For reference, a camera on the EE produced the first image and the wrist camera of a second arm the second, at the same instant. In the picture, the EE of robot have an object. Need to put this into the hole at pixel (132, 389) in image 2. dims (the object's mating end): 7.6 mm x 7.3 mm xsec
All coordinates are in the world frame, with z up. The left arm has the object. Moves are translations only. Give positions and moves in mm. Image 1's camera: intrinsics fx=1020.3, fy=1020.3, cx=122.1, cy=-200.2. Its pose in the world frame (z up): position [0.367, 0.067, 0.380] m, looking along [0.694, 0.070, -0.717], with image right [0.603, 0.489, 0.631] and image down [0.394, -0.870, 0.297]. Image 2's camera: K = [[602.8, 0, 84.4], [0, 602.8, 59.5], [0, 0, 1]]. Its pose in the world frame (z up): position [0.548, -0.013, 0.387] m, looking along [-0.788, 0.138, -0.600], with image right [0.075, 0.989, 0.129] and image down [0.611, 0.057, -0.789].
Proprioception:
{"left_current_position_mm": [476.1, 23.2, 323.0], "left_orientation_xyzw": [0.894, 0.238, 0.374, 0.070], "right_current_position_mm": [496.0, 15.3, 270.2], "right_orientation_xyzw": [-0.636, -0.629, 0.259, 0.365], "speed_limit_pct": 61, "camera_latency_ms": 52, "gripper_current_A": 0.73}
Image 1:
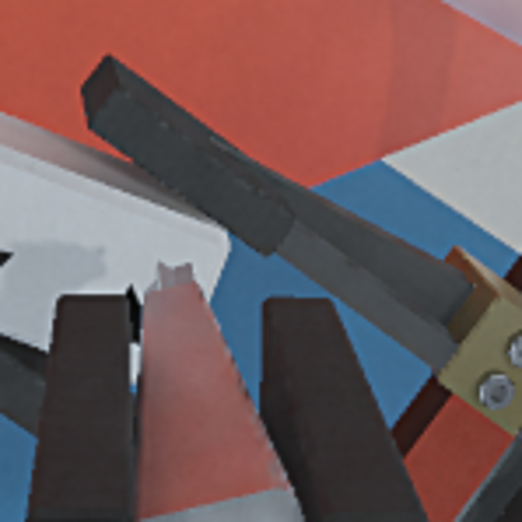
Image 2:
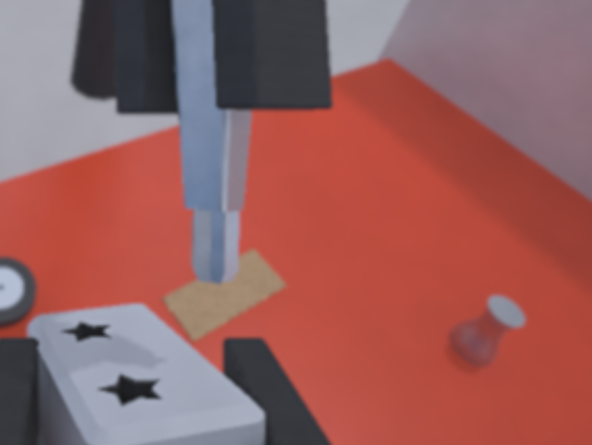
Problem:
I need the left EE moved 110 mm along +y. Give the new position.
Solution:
[476.1, 133.2, 323.0]

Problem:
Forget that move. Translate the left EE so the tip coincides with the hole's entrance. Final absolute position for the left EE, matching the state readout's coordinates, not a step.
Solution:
[488.1, 10.1, 312.6]
